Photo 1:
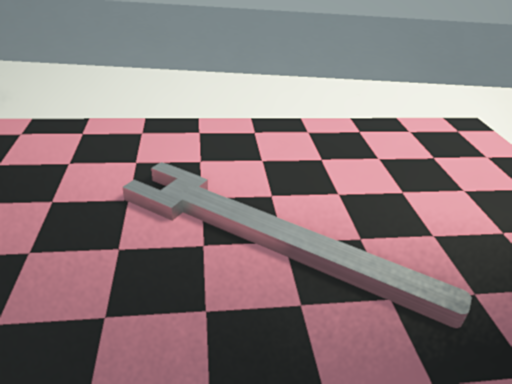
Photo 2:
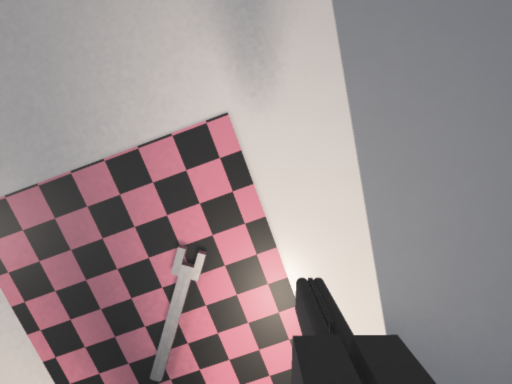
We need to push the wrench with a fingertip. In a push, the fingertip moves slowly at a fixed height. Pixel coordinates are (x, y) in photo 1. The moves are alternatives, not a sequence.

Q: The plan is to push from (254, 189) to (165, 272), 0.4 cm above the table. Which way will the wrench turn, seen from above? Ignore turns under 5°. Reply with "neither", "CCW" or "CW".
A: CCW

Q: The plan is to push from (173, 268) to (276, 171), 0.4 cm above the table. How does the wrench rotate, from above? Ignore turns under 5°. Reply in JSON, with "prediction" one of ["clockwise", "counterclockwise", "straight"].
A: {"prediction": "clockwise"}

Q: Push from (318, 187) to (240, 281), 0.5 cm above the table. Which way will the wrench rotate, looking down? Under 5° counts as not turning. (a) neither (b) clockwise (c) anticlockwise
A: b

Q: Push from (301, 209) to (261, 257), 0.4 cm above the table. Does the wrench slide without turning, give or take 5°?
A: No

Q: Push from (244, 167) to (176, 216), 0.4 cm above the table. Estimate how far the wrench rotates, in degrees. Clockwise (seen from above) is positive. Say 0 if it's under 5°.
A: -23

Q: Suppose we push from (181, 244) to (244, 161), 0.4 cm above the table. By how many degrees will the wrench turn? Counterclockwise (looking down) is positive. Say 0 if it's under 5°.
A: -37

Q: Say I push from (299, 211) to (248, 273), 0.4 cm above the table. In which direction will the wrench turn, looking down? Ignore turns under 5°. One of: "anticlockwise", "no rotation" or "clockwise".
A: clockwise
